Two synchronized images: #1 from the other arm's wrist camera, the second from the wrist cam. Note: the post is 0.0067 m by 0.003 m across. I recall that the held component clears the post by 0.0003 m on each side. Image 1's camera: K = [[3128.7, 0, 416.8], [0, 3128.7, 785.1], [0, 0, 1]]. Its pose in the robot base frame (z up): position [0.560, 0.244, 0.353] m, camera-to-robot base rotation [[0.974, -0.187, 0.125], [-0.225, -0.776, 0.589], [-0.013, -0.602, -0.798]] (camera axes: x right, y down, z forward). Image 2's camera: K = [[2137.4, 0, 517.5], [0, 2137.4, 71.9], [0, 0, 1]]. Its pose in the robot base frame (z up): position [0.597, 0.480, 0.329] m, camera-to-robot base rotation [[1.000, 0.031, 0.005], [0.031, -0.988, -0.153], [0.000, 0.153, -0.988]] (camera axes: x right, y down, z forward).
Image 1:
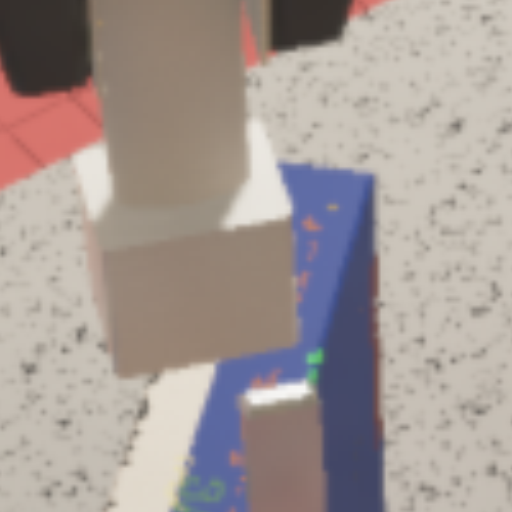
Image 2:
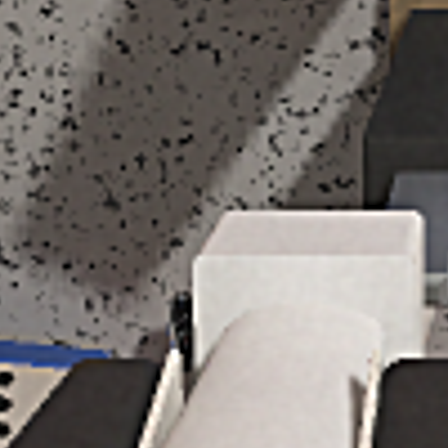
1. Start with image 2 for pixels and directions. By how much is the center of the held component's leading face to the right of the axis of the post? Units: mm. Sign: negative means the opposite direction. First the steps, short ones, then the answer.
Leading end at [322, 284], post at [407, 292]
Gap along the axis ≈ 8.3 mm
Pushed straight on, it lands at [331, 259]
Its miss has a component of 75.7 px to the left
Scale that way ≈ 12.03 px/mm
Offset = 75.7 / 12.03 = 6.3 mm
Answer: -6.3
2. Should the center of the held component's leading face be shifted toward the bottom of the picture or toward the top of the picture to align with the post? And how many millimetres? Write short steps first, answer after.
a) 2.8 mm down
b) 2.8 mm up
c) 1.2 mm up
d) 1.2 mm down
Leading end at [322, 284], post at [407, 292]
Gap along the axis ≈ 8.3 mm
Pushed straight on, it lands at [331, 259]
Its miss has a component of 33.3 px toward the top of the picture
Scale that way ≈ 11.71 px/mm
Offset = 33.3 / 11.71 = 2.8 mm
Answer: a
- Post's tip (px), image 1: [278, 393]
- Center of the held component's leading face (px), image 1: [194, 316]
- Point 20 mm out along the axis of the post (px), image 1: [266, 222]
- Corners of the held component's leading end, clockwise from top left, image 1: [89, 285], [269, 250], [301, 347], [117, 383]
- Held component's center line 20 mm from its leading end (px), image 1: [177, 136]
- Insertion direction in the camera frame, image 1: [0.01, 0.60, 0.80]
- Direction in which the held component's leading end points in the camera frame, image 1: [0.01, 0.60, 0.80]
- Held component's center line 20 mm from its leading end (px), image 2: [297, 356]
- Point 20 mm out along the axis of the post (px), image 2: [394, 361]
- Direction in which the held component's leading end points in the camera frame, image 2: [0.00, -0.15, 0.99]
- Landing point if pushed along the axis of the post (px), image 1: [201, 384]
